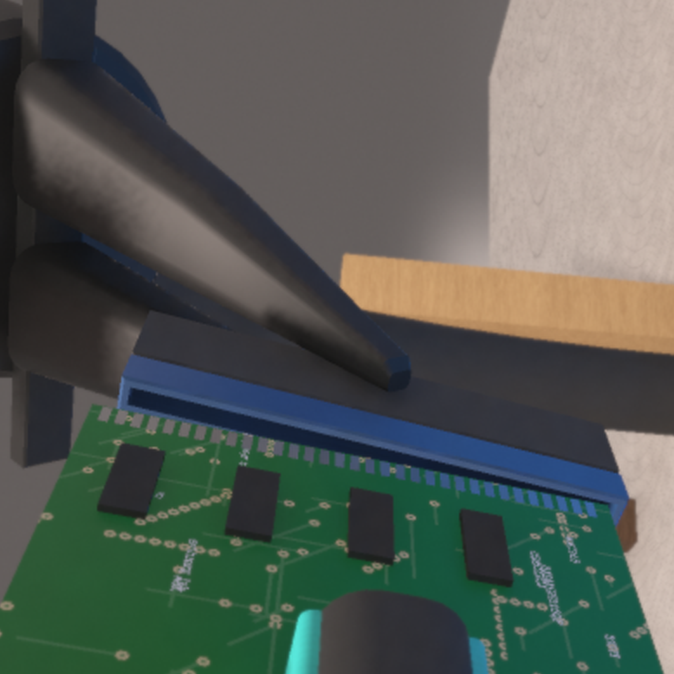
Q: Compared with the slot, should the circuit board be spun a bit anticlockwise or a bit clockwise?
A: clockwise
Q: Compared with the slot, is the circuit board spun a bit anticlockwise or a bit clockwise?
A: anticlockwise
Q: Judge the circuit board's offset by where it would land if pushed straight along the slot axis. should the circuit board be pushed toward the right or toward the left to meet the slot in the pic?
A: toward the right
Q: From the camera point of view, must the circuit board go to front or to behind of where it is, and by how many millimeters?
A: To behind, 4 mm
